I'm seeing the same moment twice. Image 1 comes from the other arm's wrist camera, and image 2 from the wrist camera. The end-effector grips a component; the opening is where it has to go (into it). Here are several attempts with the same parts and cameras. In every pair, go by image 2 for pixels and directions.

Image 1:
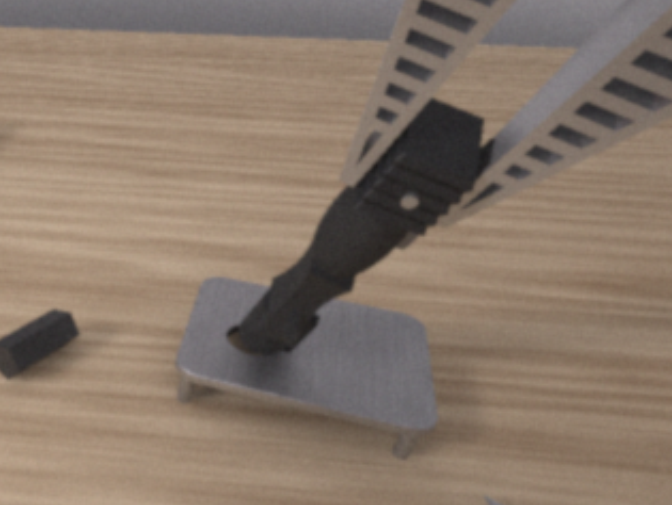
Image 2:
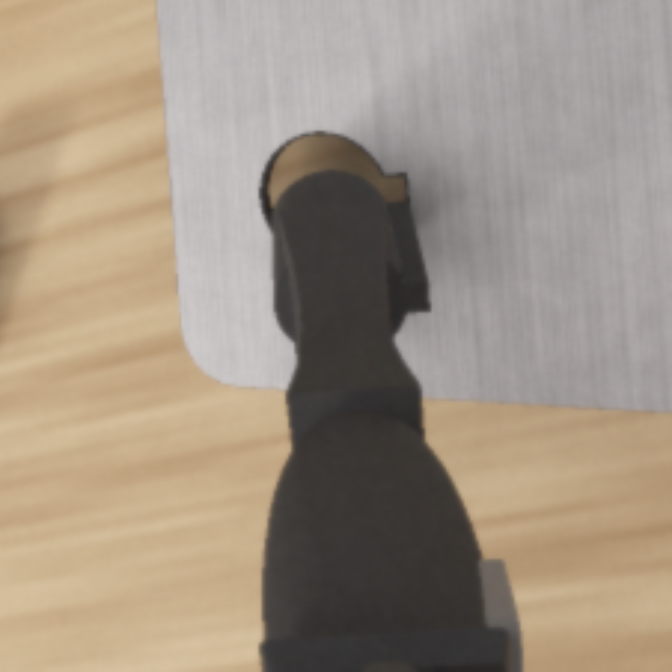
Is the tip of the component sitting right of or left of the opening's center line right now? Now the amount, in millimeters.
right, 2 mm
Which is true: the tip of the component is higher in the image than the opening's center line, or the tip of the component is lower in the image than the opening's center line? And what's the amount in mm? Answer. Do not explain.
lower, 2 mm
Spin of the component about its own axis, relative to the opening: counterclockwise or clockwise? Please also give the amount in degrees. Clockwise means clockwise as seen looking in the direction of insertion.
clockwise, 1°
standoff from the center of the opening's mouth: 3 mm

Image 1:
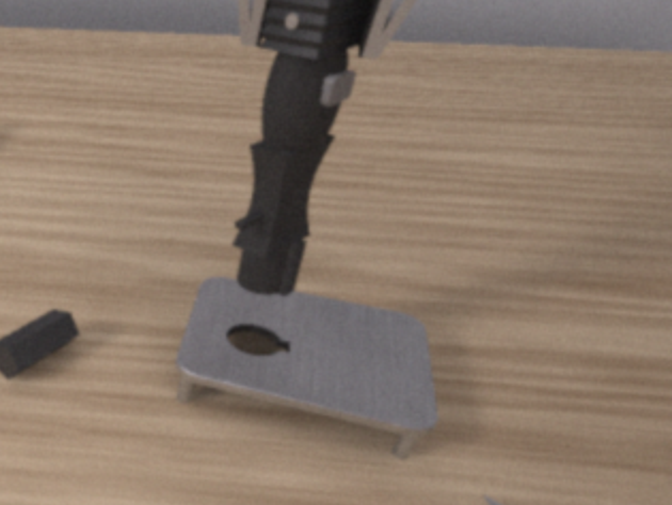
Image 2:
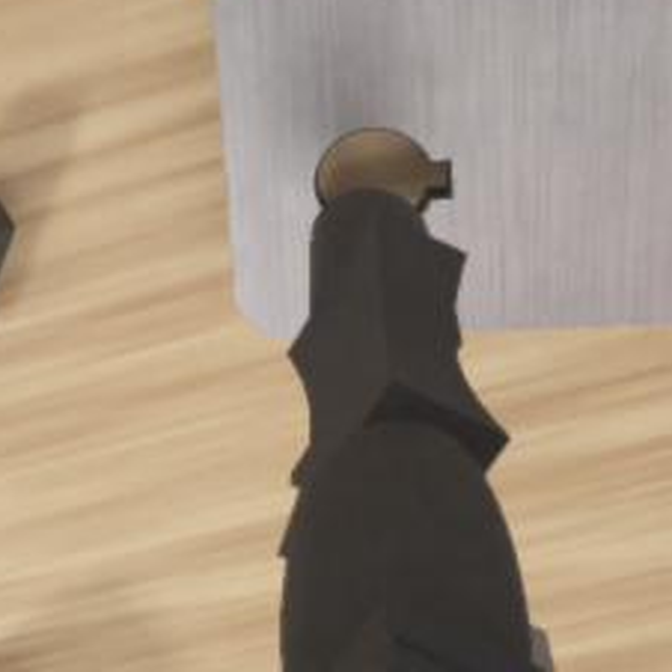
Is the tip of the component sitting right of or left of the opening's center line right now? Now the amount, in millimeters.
left, 2 mm
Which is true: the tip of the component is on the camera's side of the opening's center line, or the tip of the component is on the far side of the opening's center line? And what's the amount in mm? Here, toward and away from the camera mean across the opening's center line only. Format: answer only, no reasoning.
camera's side, 3 mm
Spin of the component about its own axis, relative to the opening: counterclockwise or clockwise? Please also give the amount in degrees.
clockwise, 30°
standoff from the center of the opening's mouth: 21 mm
